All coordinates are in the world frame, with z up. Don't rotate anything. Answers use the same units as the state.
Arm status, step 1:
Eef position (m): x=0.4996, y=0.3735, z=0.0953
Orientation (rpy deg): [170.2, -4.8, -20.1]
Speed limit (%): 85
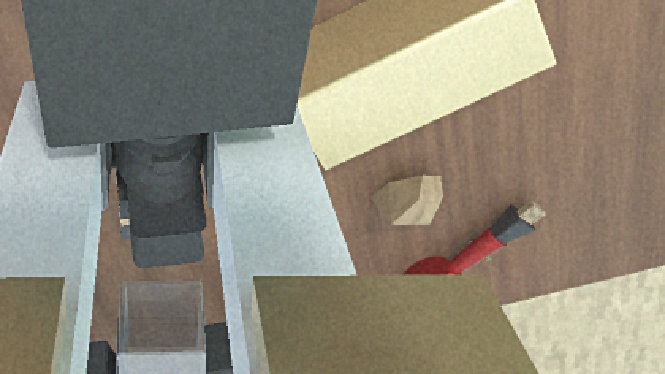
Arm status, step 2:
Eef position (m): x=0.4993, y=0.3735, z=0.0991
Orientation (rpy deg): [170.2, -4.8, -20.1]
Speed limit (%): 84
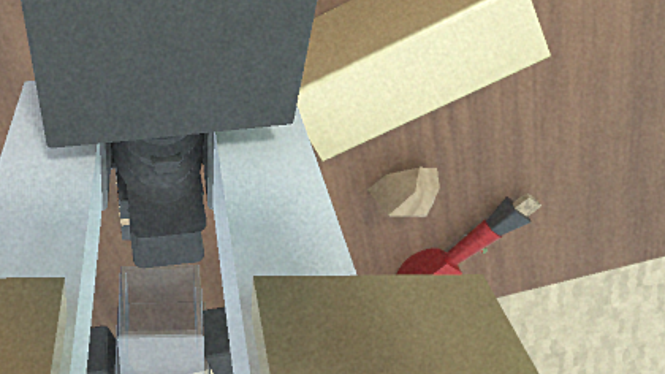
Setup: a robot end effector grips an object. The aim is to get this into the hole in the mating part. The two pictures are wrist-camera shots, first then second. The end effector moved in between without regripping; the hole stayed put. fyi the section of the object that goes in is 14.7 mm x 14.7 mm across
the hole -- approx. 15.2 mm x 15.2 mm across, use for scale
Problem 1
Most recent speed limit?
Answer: 84%

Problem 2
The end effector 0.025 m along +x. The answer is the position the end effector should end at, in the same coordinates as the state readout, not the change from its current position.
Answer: x=0.5243, y=0.3735, z=0.0991

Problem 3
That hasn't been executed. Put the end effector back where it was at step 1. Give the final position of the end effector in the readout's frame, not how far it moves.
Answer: x=0.4996, y=0.3735, z=0.0953
